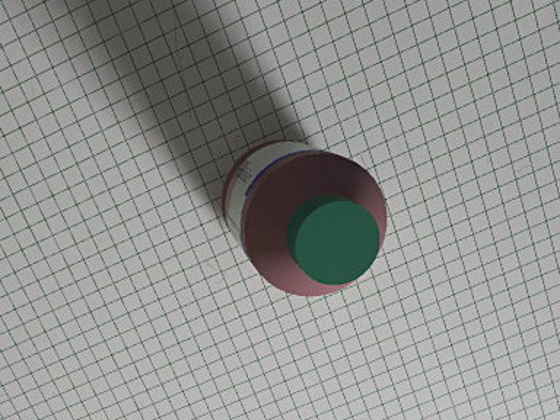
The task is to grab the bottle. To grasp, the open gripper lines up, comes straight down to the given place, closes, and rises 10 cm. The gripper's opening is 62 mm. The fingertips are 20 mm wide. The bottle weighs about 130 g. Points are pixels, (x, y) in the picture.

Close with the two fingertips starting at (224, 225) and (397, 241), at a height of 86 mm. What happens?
It's held firmly, and lifts cleanly.
